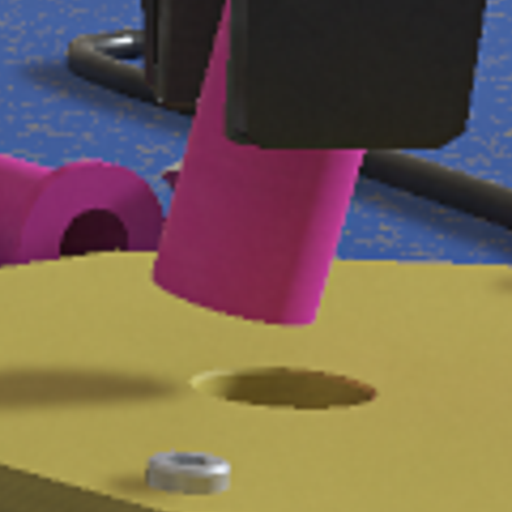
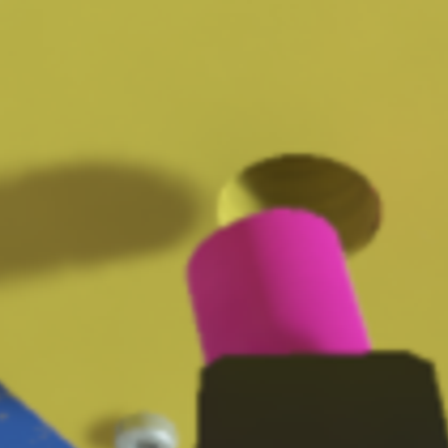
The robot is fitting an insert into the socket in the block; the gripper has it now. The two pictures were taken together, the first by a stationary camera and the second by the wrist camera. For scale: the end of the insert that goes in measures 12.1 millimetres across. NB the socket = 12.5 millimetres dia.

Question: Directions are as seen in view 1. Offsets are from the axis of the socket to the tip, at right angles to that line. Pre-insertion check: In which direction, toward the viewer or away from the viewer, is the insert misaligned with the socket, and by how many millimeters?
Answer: Away from the viewer, 2 mm

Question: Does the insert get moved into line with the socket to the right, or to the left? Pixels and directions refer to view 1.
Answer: right

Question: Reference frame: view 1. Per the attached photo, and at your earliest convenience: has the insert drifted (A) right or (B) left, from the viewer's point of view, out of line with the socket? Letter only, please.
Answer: B

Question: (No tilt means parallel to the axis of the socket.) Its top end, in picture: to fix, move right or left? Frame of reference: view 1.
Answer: left
